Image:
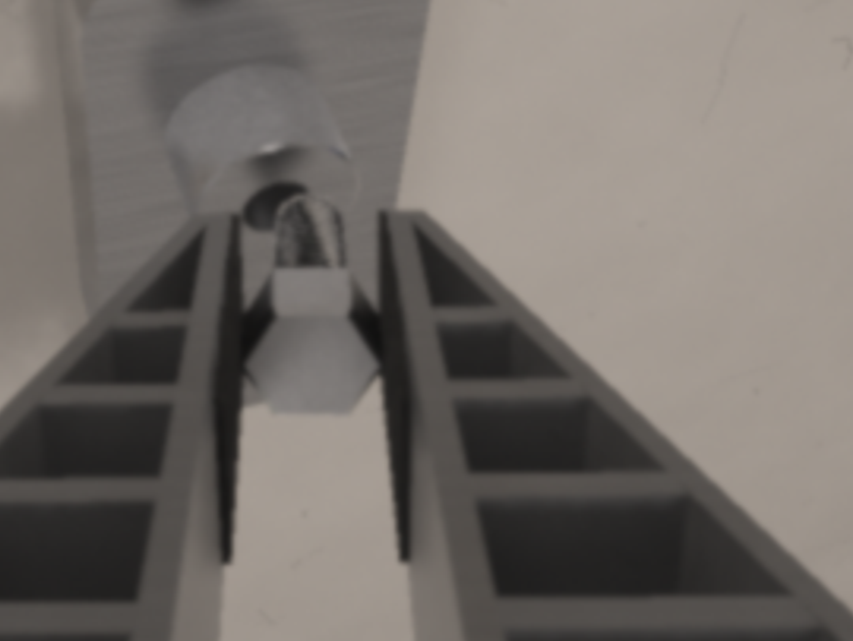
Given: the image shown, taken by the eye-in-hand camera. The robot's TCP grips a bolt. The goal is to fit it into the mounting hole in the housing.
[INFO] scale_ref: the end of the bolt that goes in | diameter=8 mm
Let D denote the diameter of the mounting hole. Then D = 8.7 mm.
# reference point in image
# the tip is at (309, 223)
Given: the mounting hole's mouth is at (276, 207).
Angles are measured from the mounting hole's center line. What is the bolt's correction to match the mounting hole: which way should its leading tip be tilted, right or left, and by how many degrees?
Left, 10 degrees

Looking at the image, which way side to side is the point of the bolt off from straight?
Right

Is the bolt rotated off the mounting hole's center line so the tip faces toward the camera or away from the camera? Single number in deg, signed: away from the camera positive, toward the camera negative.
26

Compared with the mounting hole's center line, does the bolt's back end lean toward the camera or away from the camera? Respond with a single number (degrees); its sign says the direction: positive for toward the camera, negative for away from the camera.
26

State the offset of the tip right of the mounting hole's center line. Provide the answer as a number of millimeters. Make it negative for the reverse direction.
2.8

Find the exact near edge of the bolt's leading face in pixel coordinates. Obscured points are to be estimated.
(300, 194)

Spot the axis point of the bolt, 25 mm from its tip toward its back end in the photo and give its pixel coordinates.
(311, 344)

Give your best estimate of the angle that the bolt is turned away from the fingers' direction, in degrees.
0°

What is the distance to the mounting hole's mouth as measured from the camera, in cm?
15.1 cm

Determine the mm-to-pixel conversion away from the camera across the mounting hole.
5.4

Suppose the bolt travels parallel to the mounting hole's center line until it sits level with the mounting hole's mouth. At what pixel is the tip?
(296, 193)
